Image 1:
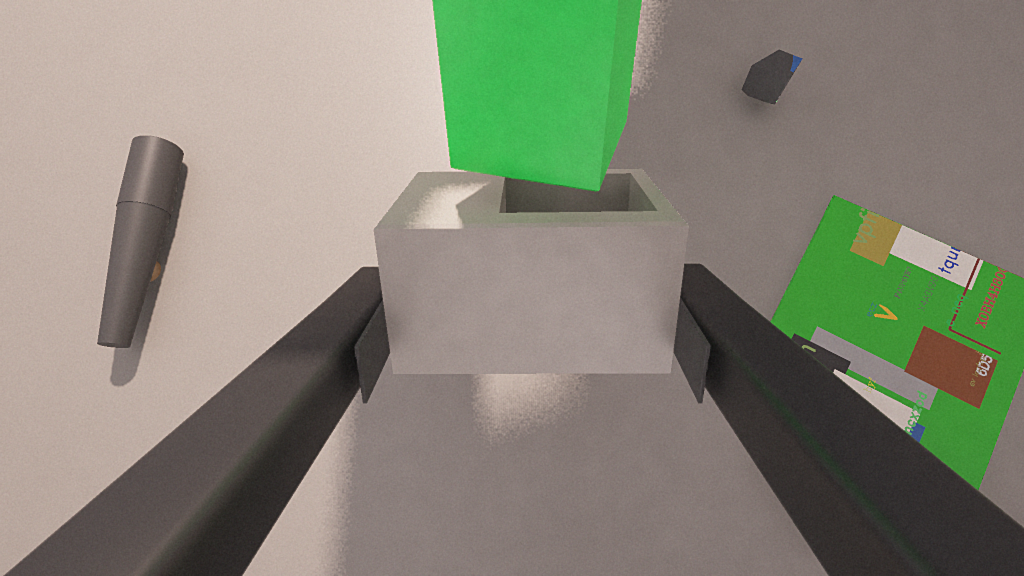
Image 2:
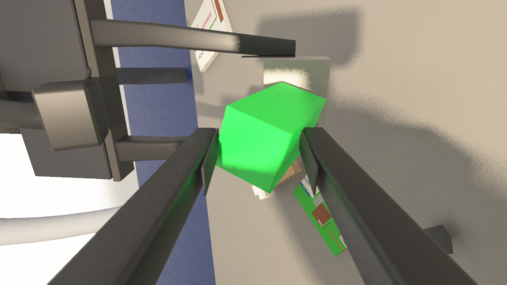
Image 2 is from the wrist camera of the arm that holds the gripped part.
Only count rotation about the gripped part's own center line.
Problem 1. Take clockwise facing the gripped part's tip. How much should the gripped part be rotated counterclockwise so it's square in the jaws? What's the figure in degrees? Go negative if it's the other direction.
-17

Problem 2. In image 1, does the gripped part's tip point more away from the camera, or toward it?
away
